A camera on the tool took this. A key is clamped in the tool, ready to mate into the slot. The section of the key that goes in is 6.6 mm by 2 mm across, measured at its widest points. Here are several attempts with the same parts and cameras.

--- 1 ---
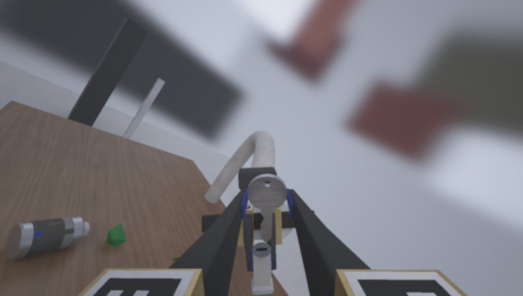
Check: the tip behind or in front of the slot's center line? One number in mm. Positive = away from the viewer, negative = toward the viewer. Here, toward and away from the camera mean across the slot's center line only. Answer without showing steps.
-1.5

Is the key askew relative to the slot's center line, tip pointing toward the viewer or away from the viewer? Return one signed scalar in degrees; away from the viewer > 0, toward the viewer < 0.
8

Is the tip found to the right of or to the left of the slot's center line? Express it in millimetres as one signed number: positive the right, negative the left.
2.8

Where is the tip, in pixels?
[265, 240]

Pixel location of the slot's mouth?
[261, 249]

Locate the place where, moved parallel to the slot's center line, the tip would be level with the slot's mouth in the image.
[266, 251]

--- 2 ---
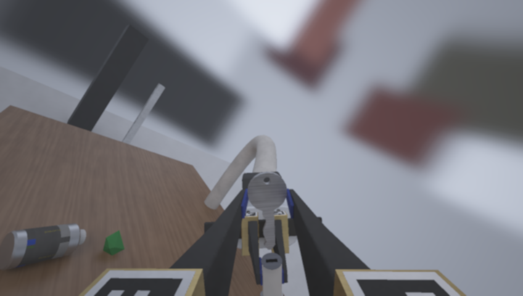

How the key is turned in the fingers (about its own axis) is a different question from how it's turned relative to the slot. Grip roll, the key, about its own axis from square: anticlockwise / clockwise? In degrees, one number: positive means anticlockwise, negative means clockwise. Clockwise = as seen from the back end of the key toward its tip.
8

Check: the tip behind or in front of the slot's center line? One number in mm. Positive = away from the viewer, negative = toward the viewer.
-0.2

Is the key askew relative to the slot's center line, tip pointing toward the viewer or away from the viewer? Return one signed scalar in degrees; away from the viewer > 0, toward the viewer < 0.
-3

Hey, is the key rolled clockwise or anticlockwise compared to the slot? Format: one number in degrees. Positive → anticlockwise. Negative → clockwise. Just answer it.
3

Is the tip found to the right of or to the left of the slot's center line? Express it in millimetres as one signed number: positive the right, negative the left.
-1.2

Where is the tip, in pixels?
[269, 248]

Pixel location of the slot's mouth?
[271, 260]

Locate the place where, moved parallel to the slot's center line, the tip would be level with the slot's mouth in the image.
[269, 261]

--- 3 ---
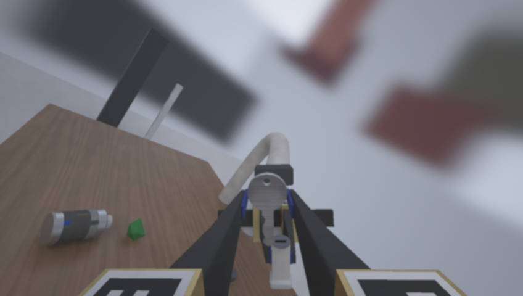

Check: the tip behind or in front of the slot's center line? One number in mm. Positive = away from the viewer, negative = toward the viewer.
-3.6

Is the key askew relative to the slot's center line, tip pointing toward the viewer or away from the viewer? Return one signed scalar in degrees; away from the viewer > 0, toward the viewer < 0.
3

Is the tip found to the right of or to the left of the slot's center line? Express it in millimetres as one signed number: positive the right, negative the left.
-7.4

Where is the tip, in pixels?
[268, 244]

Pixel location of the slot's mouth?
[280, 241]

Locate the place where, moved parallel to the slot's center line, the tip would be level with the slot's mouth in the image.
[268, 245]

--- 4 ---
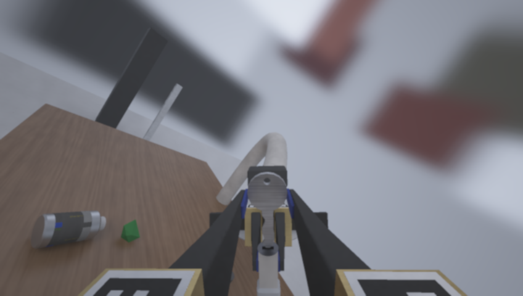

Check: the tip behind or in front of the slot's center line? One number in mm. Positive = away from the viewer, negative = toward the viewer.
0.0

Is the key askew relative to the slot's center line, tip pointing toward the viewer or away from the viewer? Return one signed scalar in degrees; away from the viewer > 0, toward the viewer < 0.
0

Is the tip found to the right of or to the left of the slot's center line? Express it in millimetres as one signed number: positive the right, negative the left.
0.0

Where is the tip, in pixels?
[267, 246]

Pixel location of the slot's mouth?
[268, 247]

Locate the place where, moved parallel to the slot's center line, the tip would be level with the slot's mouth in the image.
[268, 247]

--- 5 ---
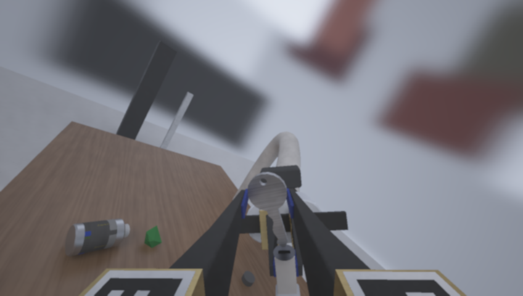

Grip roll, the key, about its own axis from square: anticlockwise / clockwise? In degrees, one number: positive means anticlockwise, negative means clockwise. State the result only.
-9

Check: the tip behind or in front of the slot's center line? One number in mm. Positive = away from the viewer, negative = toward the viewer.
3.1

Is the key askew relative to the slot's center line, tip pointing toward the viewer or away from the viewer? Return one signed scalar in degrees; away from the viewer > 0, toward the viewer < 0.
0

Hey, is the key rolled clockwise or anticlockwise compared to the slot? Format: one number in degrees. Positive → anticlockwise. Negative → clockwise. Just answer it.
-5

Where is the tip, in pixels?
[283, 245]

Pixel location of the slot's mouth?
[284, 252]

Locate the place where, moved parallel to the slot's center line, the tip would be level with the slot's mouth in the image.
[284, 248]

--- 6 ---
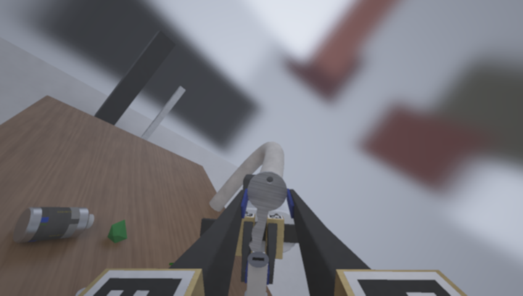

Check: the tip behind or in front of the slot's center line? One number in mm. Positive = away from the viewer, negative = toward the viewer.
-2.7

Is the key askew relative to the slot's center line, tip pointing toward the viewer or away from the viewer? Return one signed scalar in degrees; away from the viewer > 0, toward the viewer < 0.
-6

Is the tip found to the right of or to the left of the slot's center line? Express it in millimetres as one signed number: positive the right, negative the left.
-3.1

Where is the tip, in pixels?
[253, 250]

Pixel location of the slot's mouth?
[258, 259]

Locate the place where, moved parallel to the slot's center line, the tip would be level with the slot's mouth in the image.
[252, 262]

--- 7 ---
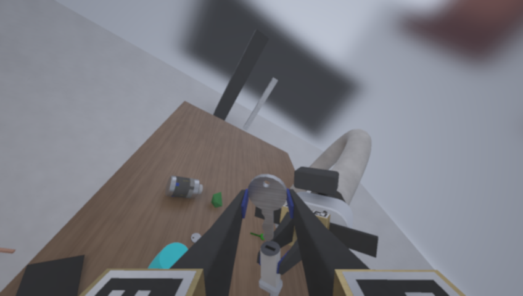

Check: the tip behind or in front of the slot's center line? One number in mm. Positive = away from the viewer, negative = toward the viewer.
-0.6

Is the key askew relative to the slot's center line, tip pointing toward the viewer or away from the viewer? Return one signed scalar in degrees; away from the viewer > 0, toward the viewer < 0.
8

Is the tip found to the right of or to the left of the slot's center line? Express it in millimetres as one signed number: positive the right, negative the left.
-1.3

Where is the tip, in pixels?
[268, 239]

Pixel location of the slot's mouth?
[270, 248]

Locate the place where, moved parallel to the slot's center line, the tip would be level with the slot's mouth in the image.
[268, 248]

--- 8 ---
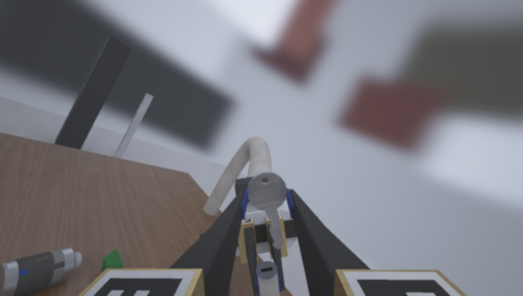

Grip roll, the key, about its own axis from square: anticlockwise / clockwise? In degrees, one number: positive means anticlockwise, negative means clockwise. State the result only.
6

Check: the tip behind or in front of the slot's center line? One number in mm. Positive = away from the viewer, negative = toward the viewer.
1.7

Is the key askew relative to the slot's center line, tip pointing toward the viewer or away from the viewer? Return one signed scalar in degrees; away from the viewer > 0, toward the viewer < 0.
-4

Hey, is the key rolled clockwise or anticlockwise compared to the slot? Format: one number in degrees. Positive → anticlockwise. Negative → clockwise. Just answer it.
-1

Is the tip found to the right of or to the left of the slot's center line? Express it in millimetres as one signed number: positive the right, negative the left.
8.7

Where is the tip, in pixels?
[279, 247]

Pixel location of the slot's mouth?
[266, 269]

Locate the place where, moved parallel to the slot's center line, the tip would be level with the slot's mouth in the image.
[280, 265]
